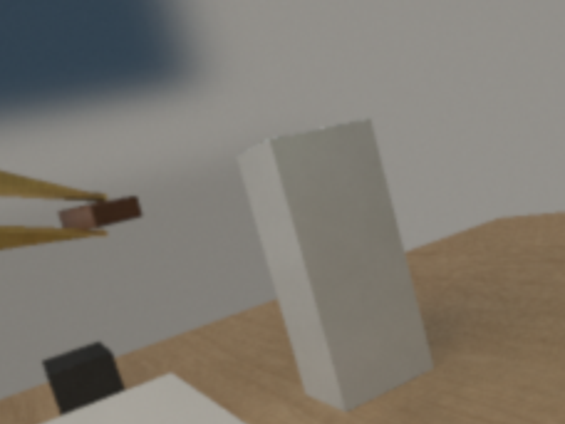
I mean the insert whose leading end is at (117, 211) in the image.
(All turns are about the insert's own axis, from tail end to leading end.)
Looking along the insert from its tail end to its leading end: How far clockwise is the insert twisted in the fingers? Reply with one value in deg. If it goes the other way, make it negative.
19

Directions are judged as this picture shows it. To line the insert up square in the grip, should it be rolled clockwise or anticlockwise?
clockwise

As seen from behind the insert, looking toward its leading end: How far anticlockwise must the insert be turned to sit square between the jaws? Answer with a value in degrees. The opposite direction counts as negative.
19

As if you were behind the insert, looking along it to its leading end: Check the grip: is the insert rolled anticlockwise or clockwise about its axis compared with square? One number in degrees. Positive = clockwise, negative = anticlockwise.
19
